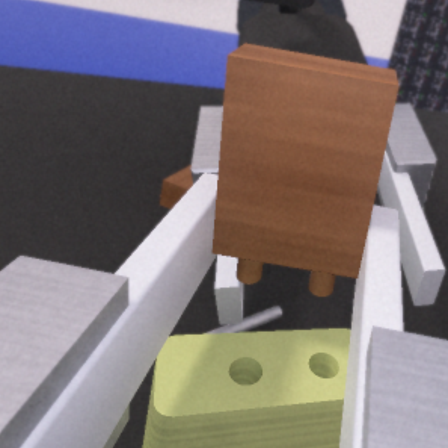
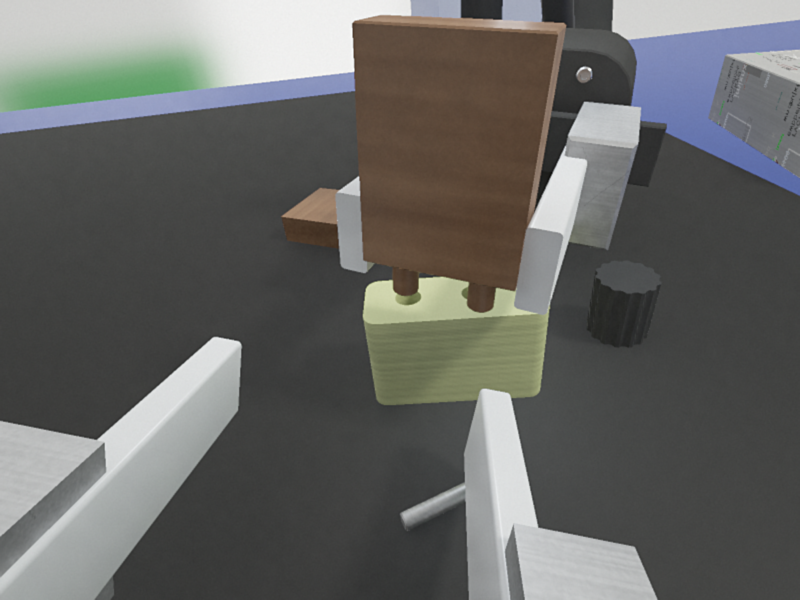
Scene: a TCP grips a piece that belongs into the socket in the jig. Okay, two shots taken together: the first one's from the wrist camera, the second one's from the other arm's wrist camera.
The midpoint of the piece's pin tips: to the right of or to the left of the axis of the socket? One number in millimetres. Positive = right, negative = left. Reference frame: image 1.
-5.7

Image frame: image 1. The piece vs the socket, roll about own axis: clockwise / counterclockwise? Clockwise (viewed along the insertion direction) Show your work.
Across its tip, its midline runs from (236, 275) to (332, 291)
Matched to the socket, that would run from (235, 287) to (330, 280)
So it's rolled about 21° clockwise
=> clockwise

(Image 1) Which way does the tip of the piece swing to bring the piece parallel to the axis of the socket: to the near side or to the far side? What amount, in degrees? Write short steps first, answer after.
Tip at (284, 283)
50 mm back along its center line: (310, 103)
If it were straight, that would be at (328, 105)
The difference has a component of 2.3 px to the near side
At about 1.22 px/mm, that's 2.3 / 1.22 = 1.9 mm
Its tail end leans asin(1.9 / 50) = 2° that way, so its tip points to the far side
=> near side, 2°

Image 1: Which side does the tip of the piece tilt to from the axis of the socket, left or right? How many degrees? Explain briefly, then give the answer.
Tip at (284, 283)
50 mm back along its center line: (310, 103)
If it were straight, that would be at (328, 105)
The difference has a component of 17.5 px left
At about 4.4 px/mm, that's 17.5 / 4.4 = 4.0 mm
Its tail end leans asin(4.0 / 50) = 5° that way, so its tip points right
=> right, 5°

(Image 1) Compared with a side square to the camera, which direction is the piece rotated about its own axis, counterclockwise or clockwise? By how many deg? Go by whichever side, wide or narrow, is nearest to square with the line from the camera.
clockwise, 4°

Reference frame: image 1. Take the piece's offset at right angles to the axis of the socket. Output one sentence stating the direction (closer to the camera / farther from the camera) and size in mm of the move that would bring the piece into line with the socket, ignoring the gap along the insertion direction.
Move it 15.8 mm closer to the camera.

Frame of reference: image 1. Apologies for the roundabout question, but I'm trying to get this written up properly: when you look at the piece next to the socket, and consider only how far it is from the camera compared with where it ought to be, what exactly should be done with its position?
Move it closer to the camera
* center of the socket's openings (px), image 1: (286, 367)
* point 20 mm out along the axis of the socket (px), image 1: (304, 300)
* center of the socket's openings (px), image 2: (441, 295)
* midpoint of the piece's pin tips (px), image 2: (442, 298)
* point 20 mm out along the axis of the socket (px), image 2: (438, 233)
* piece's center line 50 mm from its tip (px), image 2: (455, 80)
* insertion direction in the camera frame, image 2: [0.08, 0.81, 0.58]
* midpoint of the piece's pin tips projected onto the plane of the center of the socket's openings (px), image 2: (443, 332)
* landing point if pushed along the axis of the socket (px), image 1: (276, 316)

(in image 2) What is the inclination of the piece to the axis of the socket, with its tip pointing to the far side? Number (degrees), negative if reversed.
0

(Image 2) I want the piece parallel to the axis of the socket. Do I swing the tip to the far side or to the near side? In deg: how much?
0°

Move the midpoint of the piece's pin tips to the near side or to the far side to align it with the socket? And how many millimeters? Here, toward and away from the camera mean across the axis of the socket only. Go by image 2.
far side, 16.8 mm
